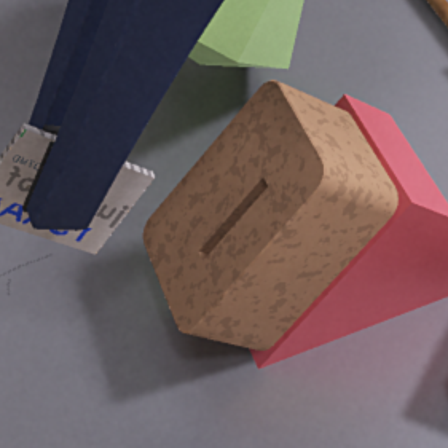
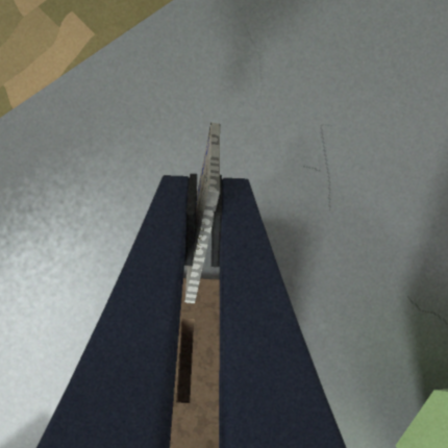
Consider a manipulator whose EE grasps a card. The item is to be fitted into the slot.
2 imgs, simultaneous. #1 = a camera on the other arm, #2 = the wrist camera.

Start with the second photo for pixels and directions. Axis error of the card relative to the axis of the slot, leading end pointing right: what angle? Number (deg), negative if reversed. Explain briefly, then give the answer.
Leading end at (191, 265)
30 mm back along its center line: (213, 162)
If it were straight, that would be at (194, 164)
The difference has a component of 18.8 px right
At about 4.87 px/mm, that's 18.8 / 4.87 = 3.9 mm
Its rear end leans asin(3.9 / 30) = 7° that way, so its leading end points left
Answer: -7
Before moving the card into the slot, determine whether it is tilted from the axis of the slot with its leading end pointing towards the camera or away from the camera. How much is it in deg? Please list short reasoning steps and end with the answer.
Leading end at (191, 265)
30 mm back along its center line: (213, 162)
If it were straight, that would be at (194, 164)
The difference has a component of 4.0 px away from the camera
At about 3.07 px/mm, that's 4.0 / 3.07 = 1.3 mm
Its rear end leans asin(1.3 / 30) = 2° that way, so its leading end points towards the camera
Answer: Towards, 2 deg
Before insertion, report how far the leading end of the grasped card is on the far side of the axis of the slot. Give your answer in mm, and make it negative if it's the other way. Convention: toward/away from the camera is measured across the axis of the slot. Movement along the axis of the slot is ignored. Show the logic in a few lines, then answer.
The second photo: leading end at (191, 265), slot at (185, 358)
The first photo: leading end at (124, 213), slot at (232, 219)
Let g be the gap along the axis, d the offset away from the second photo's camera, and s the offset to the right in the second photo
s ≈ 0.9 mm
In the second photo it looks 21.3 mm out along the axis: 0.58 g + 0.81 d = 21.3
In the first photo it looks 6.1 mm across the axis (down is positive): 0.85 d - 0.53 s = 6.1
Solving: g = 25.9 mm, d = 7.7 mm
Answer: 7.7
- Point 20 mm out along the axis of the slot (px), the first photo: (166, 198)
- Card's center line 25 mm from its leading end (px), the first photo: (23, 178)
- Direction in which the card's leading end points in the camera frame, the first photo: [0.73, 0.36, 0.58]
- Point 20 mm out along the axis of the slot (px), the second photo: (186, 307)
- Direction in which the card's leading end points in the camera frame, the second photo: [-0.16, 0.76, 0.63]
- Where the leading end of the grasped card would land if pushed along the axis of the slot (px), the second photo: (189, 333)
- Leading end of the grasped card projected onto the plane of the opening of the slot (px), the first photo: (211, 240)
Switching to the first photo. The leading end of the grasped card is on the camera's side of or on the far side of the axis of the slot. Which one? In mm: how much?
Far side, 5.0 mm
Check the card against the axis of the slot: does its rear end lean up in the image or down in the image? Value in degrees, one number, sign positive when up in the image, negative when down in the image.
2
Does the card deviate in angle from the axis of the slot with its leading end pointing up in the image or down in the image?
Down
